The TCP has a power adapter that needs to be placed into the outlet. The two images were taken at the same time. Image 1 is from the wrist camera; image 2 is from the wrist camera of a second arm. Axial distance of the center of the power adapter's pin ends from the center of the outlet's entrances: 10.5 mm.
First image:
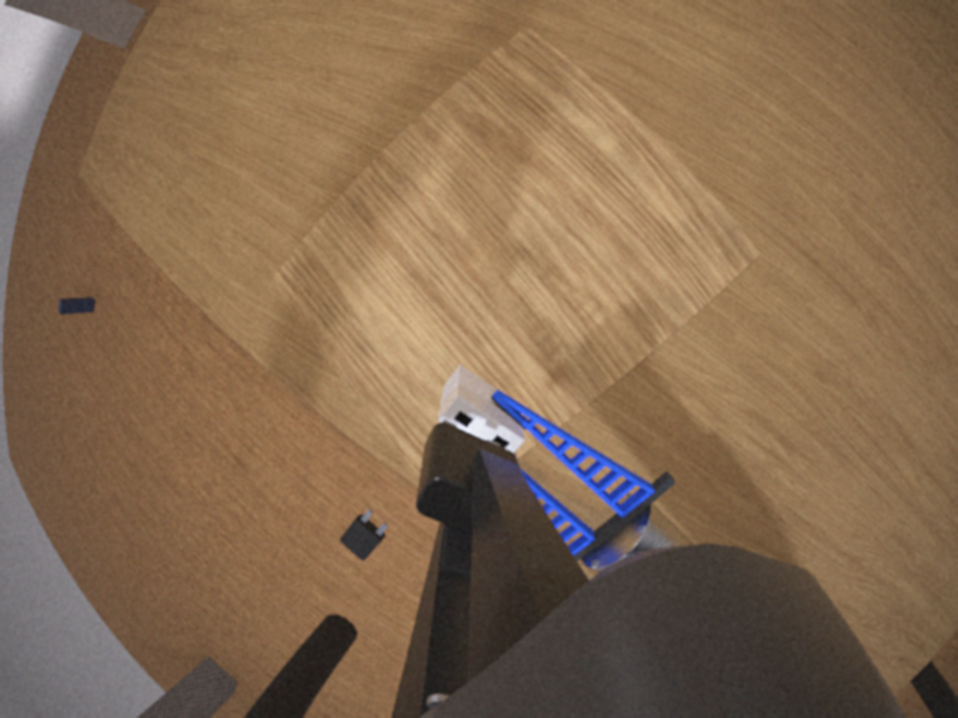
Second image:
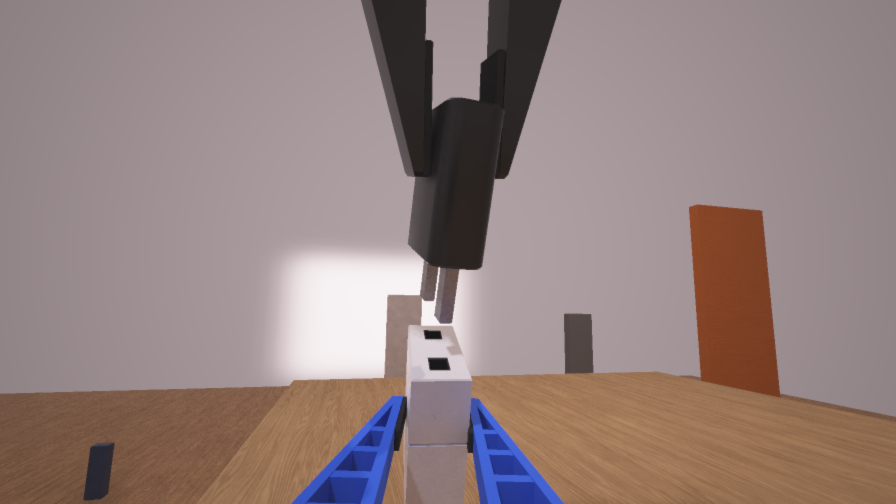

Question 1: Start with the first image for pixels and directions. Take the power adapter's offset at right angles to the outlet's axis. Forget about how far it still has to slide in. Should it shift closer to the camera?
No
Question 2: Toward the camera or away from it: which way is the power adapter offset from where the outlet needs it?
Toward
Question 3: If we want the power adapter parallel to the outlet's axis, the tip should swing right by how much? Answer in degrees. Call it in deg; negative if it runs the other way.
2
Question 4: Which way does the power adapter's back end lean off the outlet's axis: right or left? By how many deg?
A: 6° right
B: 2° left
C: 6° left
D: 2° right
D
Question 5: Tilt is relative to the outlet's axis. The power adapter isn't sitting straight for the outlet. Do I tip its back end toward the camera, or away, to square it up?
Away
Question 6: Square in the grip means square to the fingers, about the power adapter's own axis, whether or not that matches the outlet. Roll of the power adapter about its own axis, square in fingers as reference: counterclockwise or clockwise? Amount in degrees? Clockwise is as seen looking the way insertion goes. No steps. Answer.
0°
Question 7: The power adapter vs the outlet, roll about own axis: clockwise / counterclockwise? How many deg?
Counterclockwise, 9°
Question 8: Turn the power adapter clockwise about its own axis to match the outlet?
Yes
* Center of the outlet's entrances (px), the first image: (482, 431)
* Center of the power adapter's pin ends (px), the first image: (469, 435)
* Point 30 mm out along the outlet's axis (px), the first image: (483, 464)
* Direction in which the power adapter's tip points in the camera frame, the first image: [-0.05, -0.25, 0.97]
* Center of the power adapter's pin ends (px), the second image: (434, 309)
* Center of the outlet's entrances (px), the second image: (435, 348)
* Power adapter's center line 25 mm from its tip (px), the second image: (443, 233)
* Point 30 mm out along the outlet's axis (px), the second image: (440, 254)
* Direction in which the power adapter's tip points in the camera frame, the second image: [-0.13, 0.98, 0.15]
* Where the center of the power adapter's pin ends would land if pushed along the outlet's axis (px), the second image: (432, 339)
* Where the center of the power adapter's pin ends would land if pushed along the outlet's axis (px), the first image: (470, 424)
